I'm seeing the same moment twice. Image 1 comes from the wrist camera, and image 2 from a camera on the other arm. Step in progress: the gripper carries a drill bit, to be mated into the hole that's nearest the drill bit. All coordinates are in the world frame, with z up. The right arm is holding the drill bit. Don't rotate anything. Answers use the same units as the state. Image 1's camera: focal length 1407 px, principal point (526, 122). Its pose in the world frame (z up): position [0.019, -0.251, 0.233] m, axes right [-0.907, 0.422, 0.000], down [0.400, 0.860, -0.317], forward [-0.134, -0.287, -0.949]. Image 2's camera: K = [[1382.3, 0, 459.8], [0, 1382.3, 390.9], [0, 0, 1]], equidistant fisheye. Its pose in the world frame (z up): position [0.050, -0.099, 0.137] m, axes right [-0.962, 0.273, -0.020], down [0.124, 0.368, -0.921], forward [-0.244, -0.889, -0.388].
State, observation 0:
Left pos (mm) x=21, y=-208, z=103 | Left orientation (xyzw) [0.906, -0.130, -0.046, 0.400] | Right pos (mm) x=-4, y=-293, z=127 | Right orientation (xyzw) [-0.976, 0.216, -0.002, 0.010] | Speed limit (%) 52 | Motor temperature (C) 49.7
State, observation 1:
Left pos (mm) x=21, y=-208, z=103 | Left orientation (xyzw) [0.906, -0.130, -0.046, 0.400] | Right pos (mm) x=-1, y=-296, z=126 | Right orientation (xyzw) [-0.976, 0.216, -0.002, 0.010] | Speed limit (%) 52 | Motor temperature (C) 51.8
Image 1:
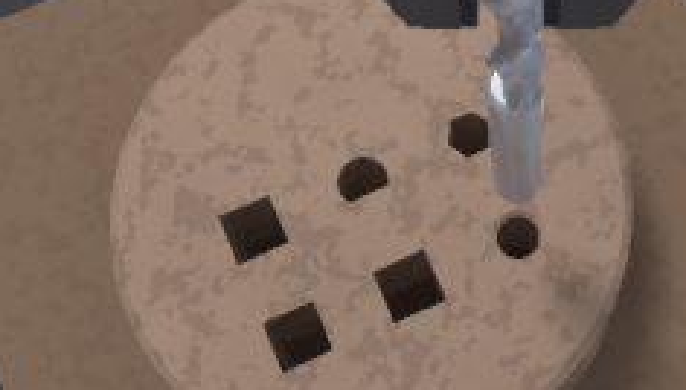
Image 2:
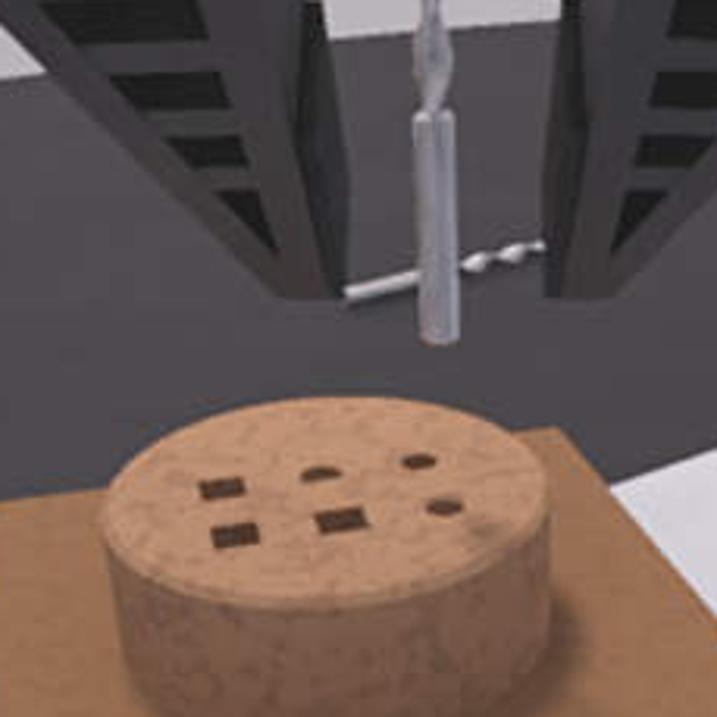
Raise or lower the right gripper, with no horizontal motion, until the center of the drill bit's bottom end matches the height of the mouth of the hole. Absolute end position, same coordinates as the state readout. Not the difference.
x=-1, y=-296, z=97
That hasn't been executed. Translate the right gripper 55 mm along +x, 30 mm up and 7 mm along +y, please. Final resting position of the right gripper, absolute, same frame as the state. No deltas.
x=54, y=-289, z=156
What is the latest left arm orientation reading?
[0.906, -0.130, -0.046, 0.400]
